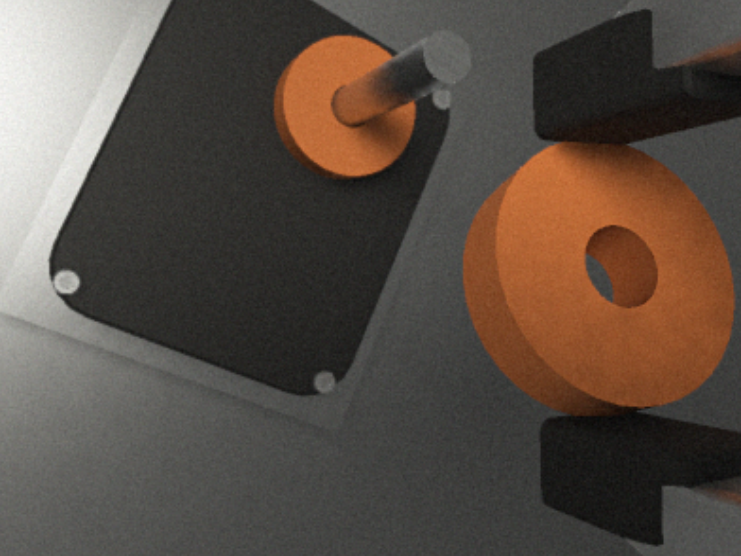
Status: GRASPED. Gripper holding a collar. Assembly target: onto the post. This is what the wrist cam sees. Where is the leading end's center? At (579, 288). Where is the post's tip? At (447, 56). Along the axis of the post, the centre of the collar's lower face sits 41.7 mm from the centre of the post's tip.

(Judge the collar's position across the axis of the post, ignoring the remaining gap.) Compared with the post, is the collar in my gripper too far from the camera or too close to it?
It's too close to the camera.
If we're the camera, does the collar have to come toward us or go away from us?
away from us
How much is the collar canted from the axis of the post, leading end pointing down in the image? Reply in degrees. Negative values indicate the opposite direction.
19
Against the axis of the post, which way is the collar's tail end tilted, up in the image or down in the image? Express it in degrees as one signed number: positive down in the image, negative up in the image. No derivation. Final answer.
-19
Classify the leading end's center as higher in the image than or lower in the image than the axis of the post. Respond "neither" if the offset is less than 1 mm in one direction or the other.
Lower
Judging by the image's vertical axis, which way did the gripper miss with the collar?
Down
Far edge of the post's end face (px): (470, 52)
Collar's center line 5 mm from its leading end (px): (602, 275)
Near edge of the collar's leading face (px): (471, 323)
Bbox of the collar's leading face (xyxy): [462, 169, 685, 417]
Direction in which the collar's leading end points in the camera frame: [-0.37, 0.30, 0.88]
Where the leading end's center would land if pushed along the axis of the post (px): (432, 278)
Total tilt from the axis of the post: 19°
